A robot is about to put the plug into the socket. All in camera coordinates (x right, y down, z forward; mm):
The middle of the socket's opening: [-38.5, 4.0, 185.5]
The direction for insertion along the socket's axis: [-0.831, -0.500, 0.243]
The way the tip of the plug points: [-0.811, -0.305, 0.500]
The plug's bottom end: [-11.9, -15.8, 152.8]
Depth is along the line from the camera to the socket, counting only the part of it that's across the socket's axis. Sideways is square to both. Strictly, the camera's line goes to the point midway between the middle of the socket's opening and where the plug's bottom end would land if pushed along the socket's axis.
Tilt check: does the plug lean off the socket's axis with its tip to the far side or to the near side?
Far side
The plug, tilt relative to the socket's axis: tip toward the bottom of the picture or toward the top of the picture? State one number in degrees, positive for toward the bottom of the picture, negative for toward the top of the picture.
8
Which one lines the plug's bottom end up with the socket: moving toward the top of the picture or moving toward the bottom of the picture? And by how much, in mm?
29.2 mm down
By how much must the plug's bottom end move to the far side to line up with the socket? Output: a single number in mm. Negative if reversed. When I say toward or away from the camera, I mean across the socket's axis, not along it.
30.2
